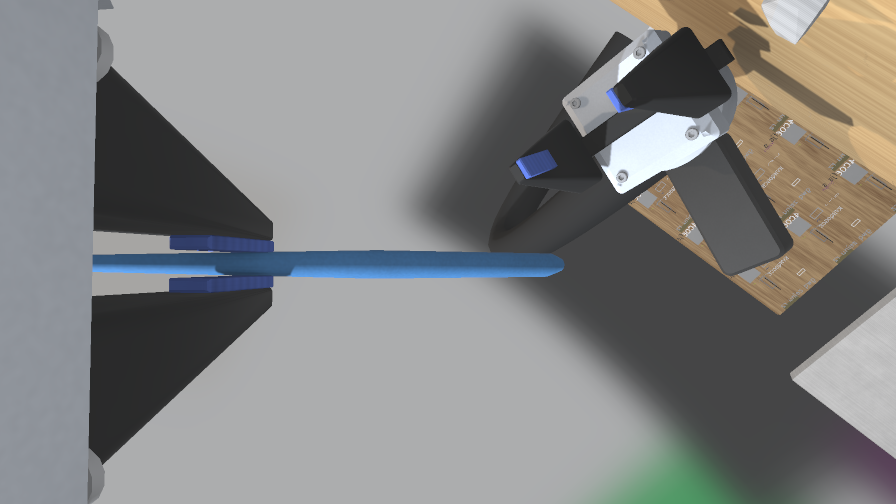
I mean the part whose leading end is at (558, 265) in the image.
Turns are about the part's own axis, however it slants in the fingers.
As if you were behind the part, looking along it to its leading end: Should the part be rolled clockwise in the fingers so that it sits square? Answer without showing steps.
yes
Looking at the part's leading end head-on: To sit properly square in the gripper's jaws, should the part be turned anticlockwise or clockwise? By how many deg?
15.0 degrees anticlockwise
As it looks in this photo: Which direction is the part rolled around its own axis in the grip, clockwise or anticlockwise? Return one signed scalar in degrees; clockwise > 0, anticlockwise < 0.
-15.0
